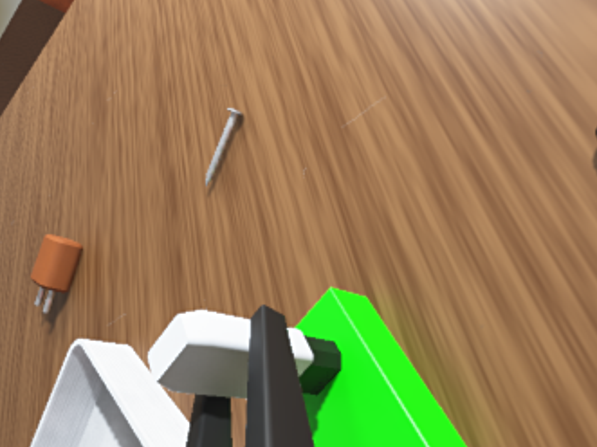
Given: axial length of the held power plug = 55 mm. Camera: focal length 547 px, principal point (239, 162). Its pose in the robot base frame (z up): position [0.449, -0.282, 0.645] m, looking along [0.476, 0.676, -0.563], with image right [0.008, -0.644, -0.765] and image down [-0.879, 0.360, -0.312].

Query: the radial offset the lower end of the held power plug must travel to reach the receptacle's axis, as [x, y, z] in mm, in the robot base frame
[0.0, 0.1, 0.0]

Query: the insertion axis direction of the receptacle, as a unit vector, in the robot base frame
[0.00, 0.00, -1.00]

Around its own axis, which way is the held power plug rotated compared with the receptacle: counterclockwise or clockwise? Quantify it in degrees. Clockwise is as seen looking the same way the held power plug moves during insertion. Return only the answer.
0°
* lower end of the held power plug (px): (322, 370)
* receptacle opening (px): (322, 370)
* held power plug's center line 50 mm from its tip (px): (184, 350)
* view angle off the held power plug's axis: 43°
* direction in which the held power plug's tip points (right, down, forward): [0.77, 0.31, 0.56]
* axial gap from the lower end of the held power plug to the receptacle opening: 0 mm
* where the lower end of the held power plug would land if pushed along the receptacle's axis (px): (323, 370)
